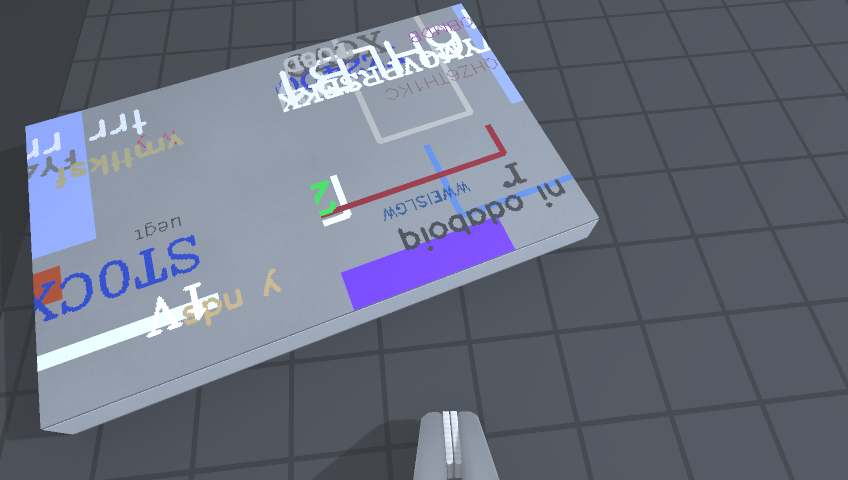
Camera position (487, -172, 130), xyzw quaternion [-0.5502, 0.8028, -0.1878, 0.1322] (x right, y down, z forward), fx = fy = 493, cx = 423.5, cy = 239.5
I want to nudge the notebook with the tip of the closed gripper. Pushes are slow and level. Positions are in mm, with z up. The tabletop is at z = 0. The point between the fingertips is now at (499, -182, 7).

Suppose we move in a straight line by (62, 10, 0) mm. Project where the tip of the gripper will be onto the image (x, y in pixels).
(333, 217)

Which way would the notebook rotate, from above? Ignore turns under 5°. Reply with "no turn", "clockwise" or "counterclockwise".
no turn

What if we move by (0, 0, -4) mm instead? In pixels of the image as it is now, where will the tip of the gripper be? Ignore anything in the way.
(448, 420)

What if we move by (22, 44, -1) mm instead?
(246, 399)
